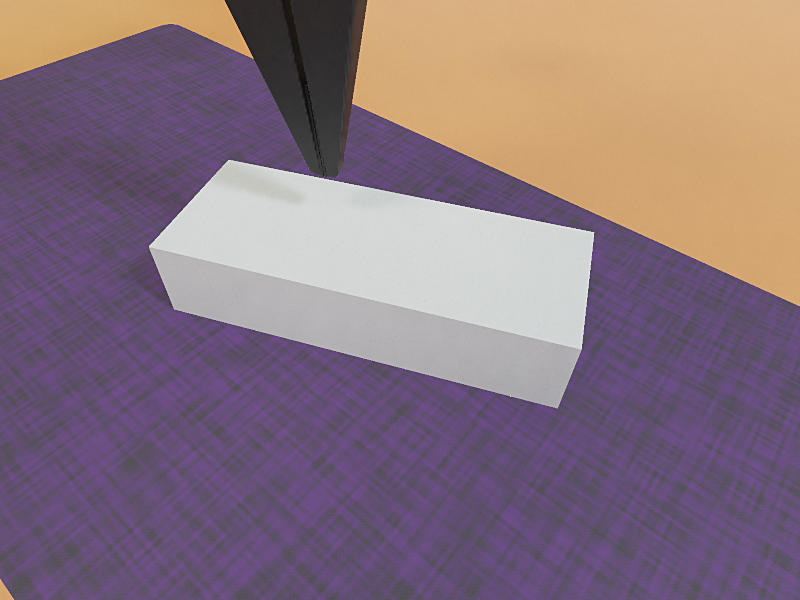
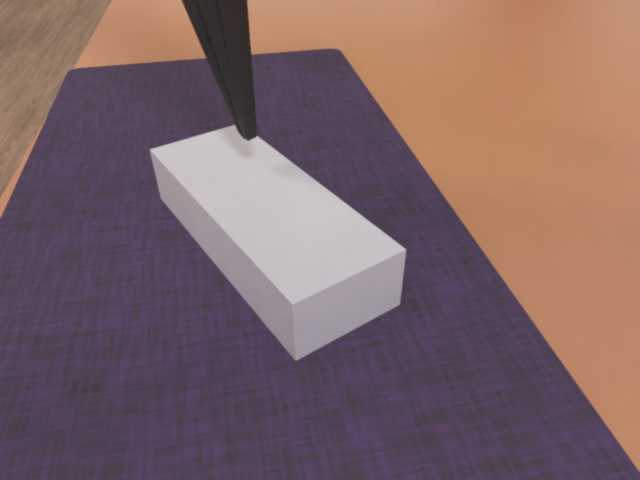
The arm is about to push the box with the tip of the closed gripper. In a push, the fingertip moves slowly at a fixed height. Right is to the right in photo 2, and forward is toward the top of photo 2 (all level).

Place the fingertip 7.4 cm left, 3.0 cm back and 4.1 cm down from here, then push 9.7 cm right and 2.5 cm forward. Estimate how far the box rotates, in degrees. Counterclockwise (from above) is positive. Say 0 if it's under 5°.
-21
